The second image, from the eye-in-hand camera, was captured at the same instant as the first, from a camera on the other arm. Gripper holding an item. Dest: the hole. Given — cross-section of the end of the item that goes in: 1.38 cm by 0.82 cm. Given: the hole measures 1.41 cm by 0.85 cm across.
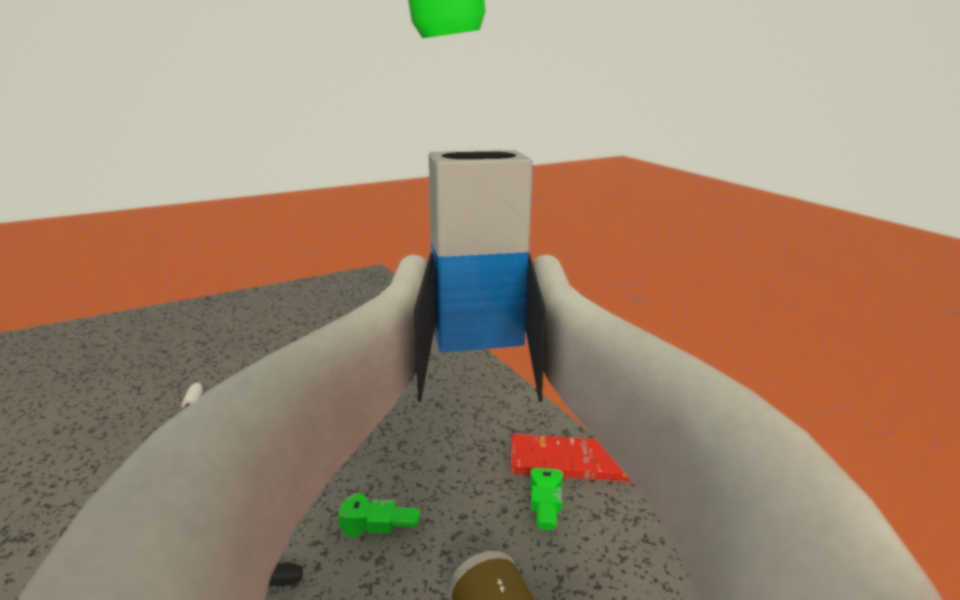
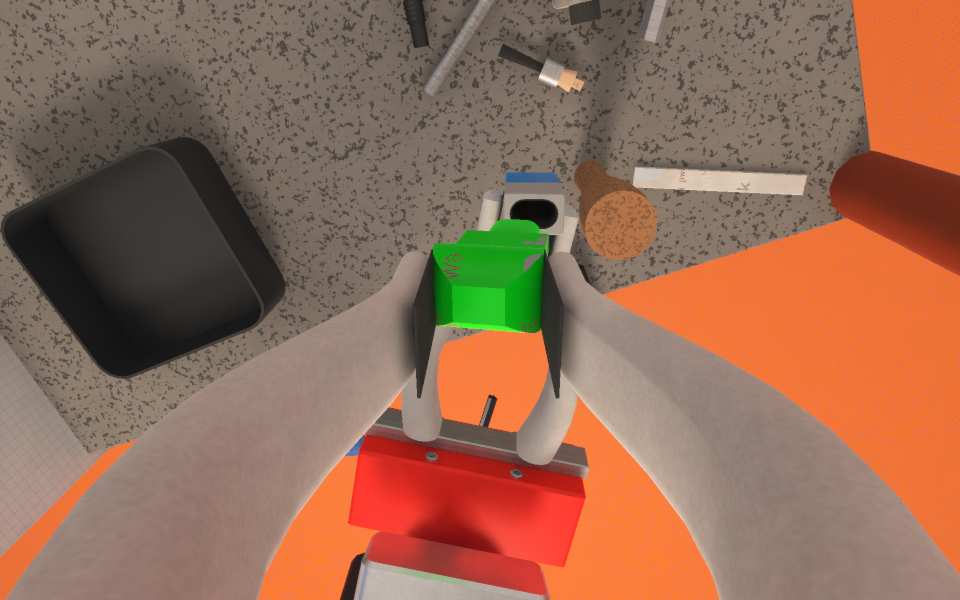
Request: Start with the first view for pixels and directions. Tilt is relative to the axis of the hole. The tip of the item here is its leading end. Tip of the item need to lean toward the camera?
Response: Yes
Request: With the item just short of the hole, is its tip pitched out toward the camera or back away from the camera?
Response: Back away from the camera
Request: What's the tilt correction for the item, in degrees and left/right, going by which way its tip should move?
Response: 8° left
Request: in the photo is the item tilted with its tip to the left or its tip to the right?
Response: right
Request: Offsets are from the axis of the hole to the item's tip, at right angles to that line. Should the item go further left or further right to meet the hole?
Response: right
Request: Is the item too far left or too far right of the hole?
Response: left
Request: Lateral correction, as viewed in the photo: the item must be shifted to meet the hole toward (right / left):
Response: Right
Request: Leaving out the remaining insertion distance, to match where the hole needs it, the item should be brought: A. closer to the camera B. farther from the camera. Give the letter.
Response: B
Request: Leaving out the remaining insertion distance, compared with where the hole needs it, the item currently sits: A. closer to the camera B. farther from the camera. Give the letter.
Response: A
